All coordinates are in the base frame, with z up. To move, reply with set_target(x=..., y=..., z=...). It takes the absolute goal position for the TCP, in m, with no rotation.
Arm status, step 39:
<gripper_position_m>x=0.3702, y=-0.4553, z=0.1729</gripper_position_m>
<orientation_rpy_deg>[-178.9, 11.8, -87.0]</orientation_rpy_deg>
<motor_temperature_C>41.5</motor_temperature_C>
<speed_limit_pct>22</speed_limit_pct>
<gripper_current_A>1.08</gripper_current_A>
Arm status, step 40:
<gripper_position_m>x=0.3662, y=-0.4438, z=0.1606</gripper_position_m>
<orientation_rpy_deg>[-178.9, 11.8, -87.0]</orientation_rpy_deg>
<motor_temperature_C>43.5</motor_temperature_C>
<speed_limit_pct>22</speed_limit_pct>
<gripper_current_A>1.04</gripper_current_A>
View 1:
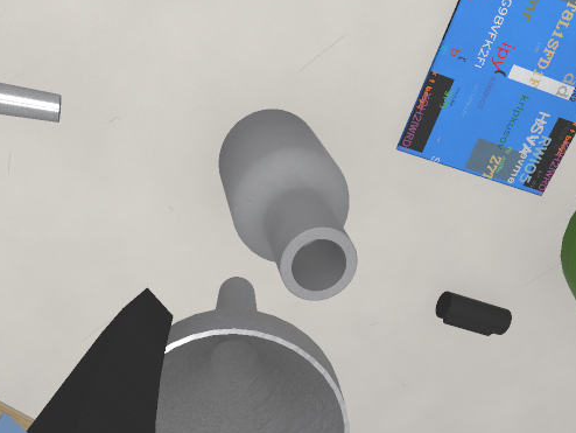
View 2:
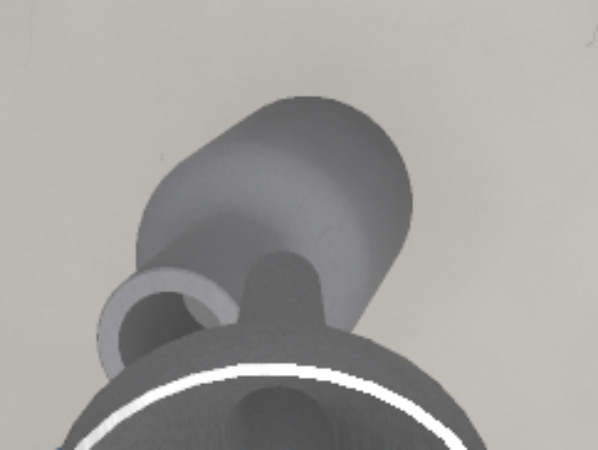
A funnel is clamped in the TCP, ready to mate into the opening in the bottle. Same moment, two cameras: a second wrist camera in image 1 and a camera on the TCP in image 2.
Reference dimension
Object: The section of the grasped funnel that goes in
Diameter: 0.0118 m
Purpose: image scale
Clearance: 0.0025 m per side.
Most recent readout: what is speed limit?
22%
